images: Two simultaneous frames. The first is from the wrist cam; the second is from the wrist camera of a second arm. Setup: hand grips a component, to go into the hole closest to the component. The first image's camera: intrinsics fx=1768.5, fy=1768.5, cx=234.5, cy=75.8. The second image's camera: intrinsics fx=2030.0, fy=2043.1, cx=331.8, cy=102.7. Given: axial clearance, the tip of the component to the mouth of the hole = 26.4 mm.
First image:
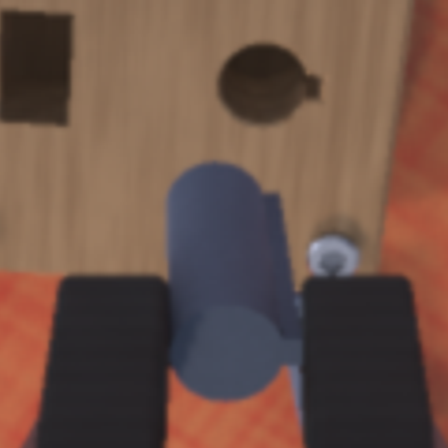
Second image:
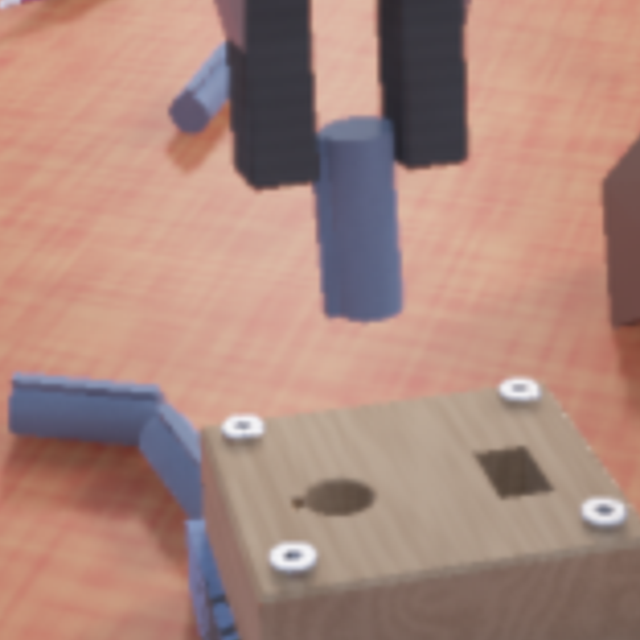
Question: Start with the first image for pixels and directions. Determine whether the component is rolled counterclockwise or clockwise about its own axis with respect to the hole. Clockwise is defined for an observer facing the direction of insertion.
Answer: Counterclockwise
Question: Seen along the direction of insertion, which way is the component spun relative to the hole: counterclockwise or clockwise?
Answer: It's spun counterclockwise.
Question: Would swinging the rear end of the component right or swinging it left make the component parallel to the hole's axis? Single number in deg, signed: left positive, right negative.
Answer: +2.6
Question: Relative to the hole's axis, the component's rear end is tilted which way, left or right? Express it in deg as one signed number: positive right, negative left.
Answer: +2.6
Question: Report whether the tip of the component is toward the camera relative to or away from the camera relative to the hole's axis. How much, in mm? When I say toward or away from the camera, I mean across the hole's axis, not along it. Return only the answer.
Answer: 0 mm
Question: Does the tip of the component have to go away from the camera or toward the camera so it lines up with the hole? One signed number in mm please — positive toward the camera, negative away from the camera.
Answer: 0
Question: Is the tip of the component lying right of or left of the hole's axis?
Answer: Left
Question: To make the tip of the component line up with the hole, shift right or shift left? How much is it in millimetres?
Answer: Right, 5 mm
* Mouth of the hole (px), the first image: [263, 84]
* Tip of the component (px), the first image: [214, 205]
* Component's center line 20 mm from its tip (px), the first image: [224, 323]
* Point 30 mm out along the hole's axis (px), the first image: [270, 223]
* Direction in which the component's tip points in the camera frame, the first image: [-0.05, -0.42, 0.91]
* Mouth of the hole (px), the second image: [339, 496]
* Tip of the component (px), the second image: [369, 307]
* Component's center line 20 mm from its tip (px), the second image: [358, 162]
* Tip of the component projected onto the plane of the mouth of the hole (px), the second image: [374, 489]
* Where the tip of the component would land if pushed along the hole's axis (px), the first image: [216, 85]
